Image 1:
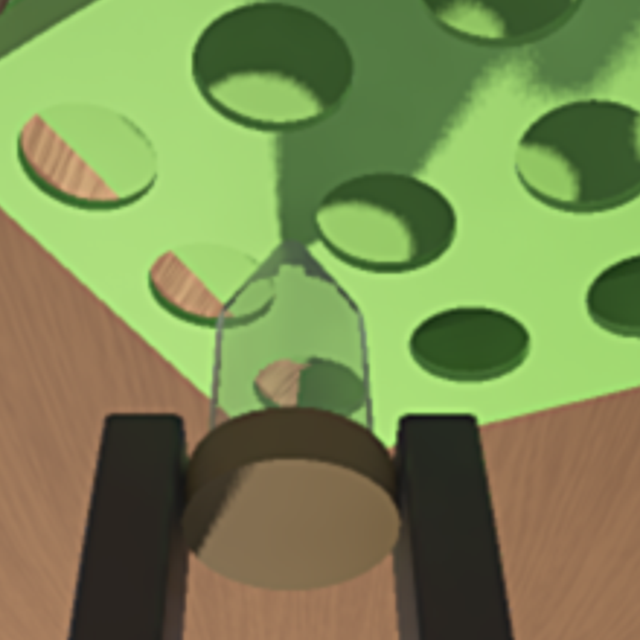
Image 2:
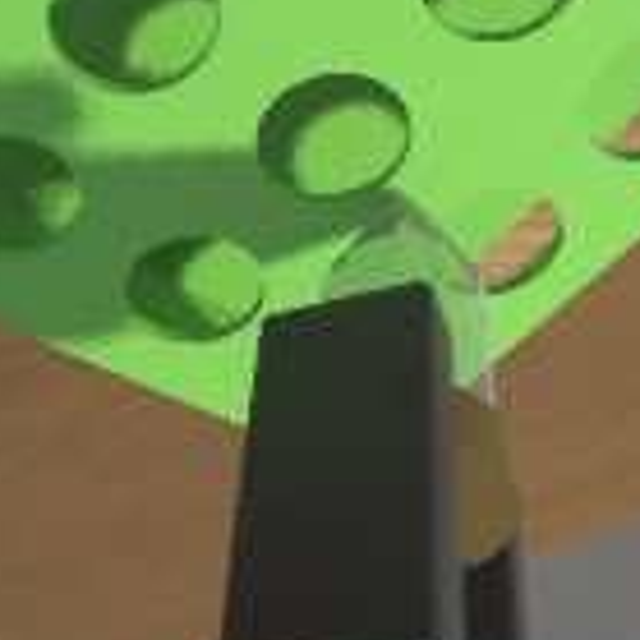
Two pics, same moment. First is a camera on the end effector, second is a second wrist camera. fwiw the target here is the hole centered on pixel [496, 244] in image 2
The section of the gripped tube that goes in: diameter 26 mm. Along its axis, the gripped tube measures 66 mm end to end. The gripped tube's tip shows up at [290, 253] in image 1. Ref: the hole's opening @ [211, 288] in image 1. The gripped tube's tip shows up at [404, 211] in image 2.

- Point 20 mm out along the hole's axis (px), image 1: [197, 365]
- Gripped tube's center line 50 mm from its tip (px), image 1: [290, 447]
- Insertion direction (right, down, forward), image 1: [0.08, -0.84, 0.54]
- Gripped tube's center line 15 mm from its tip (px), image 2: [403, 265]
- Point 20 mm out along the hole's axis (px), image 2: [524, 316]
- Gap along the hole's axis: 2.3 mm
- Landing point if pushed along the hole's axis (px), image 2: [401, 203]
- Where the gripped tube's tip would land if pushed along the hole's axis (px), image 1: [291, 245]
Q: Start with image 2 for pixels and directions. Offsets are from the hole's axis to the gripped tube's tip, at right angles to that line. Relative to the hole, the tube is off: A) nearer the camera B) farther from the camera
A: A
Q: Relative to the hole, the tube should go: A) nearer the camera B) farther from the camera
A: B
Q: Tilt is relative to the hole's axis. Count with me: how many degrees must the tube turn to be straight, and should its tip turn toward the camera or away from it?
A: 5 degrees, toward the camera.
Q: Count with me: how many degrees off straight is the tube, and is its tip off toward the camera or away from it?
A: 5 degrees, away from the camera.
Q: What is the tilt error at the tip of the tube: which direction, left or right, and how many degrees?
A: Right, 10°
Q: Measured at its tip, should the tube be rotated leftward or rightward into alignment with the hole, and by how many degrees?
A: Leftward, 10°
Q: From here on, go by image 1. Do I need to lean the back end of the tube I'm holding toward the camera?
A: No.
